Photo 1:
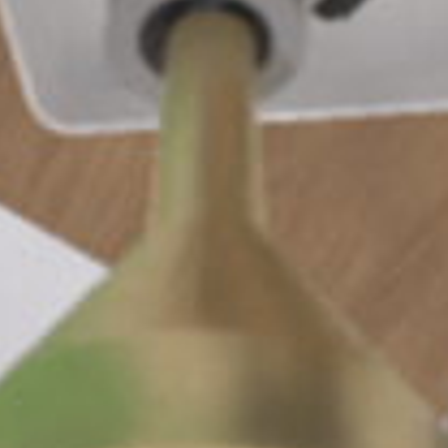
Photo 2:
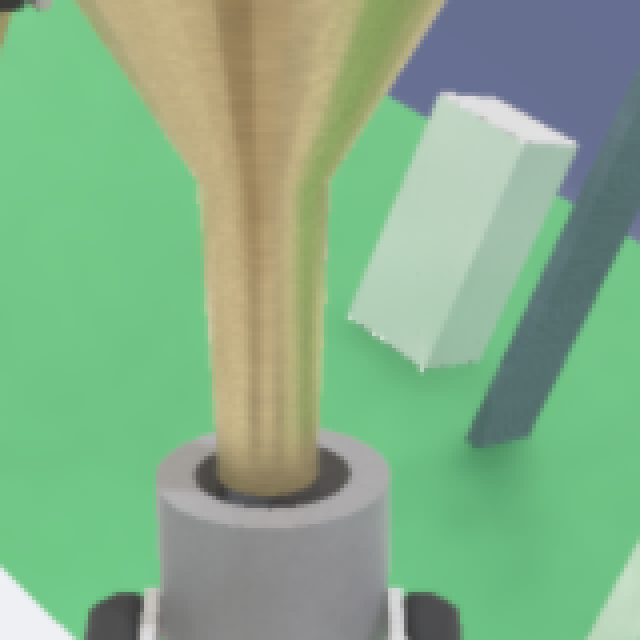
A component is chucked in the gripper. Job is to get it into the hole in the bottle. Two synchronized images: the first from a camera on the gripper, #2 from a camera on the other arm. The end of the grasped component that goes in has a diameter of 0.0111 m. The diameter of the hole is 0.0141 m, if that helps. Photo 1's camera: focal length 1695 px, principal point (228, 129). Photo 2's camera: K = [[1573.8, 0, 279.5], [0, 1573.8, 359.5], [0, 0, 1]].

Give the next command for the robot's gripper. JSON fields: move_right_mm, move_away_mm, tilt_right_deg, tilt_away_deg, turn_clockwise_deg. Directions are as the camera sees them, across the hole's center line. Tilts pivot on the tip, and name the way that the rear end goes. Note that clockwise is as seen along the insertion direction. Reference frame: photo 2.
{"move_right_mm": 0.4, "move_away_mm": 0.4, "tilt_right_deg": 0, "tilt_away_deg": 0, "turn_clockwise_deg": 0}
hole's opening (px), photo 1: (205, 42)
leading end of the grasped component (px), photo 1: (210, 43)
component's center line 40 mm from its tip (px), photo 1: (204, 362)
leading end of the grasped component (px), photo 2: (267, 473)
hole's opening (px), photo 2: (272, 472)
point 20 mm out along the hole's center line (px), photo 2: (268, 260)
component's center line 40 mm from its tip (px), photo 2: (261, 22)
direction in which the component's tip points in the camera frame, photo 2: [0.01, 0.93, 0.37]
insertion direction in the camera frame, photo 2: [0.02, 0.93, 0.37]
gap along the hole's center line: 0.2 mm
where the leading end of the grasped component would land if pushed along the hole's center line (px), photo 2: (267, 474)
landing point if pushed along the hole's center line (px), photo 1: (210, 42)
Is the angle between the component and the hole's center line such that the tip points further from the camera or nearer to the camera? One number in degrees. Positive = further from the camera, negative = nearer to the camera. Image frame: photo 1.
0.2
